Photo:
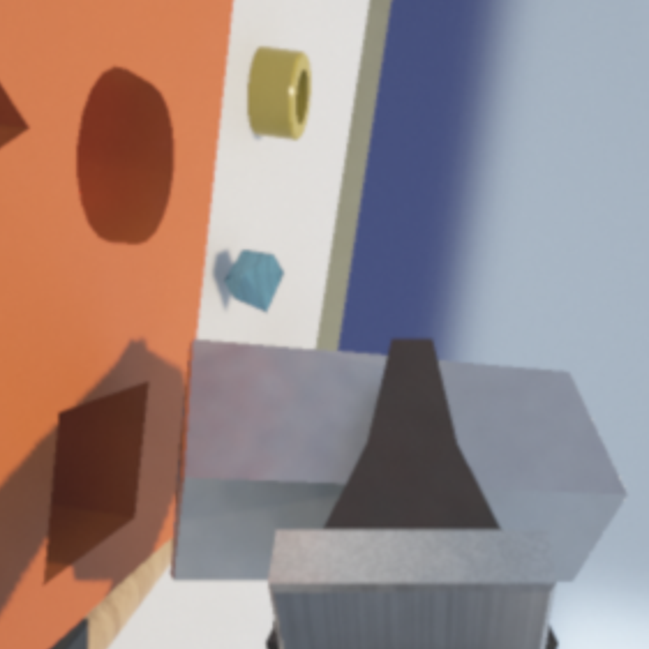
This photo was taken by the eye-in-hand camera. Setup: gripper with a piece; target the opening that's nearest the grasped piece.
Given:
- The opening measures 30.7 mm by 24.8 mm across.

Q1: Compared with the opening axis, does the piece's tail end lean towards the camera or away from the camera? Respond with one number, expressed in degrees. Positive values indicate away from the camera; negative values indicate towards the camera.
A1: 18.7
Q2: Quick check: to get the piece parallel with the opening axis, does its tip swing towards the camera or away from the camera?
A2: Away
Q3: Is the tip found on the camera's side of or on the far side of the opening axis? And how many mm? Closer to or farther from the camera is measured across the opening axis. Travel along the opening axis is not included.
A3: Camera's side, 1.7 mm
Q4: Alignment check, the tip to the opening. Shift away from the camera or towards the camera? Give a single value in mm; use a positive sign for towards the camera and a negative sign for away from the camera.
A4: -1.7
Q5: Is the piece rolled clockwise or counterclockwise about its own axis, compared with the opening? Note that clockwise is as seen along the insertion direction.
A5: Counterclockwise
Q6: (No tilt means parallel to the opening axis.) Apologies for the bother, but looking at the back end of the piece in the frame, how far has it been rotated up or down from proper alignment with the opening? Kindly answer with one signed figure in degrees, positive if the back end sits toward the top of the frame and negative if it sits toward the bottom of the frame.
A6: +6.8°
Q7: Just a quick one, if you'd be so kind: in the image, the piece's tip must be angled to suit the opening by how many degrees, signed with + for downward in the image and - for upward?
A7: -6.8°
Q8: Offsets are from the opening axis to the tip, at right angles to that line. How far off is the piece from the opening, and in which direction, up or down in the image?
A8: 4.3 mm up
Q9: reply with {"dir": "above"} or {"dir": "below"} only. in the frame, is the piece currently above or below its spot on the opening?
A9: {"dir": "above"}
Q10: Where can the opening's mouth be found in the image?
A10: (102, 472)
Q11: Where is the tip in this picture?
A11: (179, 455)
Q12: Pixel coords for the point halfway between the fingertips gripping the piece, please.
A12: (412, 428)
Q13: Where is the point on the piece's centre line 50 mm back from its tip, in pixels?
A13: (481, 469)
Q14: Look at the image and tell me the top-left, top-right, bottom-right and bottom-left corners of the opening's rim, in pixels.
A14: (58, 412), (149, 380), (135, 517), (42, 586)
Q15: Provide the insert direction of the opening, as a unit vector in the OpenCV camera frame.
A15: [-0.99, -0.15, 0.05]
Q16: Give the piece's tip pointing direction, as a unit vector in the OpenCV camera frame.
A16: [-0.96, -0.08, -0.28]
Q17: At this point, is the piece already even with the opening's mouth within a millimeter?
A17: No
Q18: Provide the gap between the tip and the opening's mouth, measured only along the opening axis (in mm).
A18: 12.1 mm
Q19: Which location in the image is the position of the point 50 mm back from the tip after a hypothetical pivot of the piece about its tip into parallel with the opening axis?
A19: (502, 507)
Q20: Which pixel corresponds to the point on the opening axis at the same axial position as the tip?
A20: (177, 484)
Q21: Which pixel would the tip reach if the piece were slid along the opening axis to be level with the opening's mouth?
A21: (103, 443)
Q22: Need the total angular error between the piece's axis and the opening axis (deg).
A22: 19.9°
